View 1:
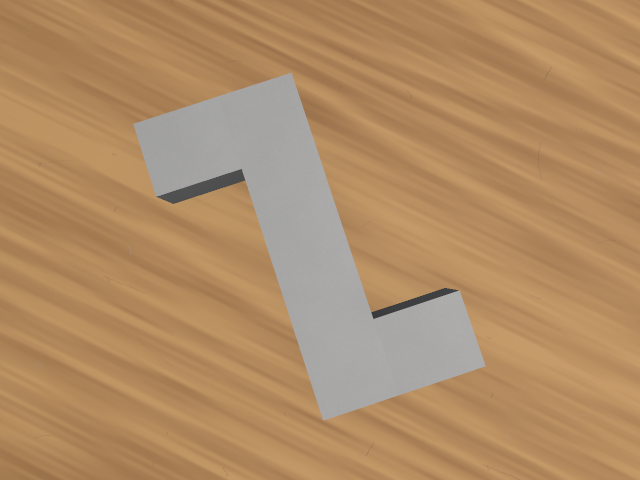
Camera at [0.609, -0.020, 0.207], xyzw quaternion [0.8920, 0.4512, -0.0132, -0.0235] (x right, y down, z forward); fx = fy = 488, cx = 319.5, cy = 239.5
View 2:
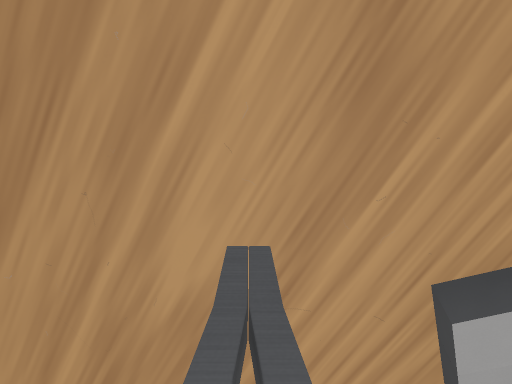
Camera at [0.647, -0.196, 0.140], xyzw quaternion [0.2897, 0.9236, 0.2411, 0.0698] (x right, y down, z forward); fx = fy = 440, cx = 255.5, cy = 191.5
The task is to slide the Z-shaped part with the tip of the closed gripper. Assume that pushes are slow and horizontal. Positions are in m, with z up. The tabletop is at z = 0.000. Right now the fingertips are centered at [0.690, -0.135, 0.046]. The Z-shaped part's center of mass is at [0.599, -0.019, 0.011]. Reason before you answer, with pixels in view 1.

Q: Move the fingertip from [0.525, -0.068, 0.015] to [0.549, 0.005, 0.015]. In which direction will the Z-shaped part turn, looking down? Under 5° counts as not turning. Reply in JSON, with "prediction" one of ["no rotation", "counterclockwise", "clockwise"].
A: Center of mass: [307, 244]
Path: [96, 167] to [280, 108]
Looking along the push, its line passes 0.055 m left of the center of mass.
Pushing on the left turns it clockwise.
Answer: {"prediction": "clockwise"}
